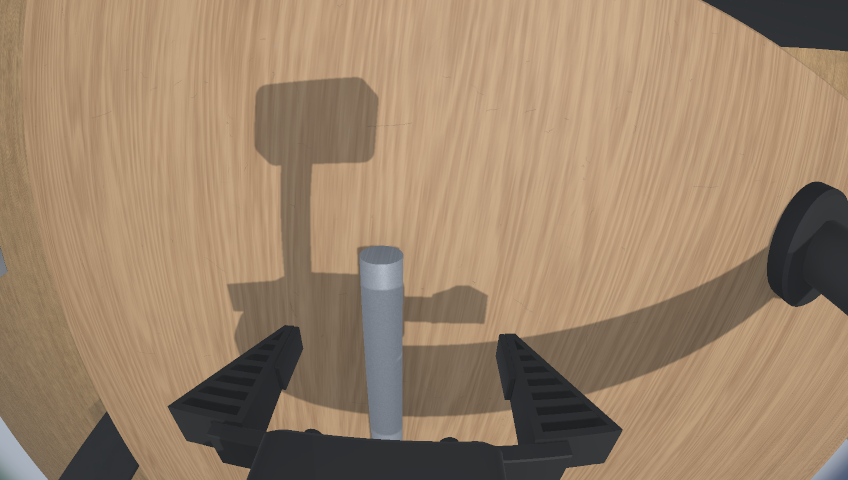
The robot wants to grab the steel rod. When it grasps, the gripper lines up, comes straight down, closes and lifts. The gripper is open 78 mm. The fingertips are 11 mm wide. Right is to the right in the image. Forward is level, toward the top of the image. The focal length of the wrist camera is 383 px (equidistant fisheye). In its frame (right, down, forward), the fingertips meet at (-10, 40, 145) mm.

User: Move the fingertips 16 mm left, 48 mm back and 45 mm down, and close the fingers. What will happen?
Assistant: It's held firmly, and lifts cleanly.

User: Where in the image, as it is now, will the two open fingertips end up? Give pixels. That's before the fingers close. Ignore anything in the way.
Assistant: (311, 354) and (448, 361)

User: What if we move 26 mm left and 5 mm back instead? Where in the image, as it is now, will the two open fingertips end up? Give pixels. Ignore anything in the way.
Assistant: (248, 342) and (431, 355)

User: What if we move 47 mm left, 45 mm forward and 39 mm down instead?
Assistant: (222, 202) and (382, 203)
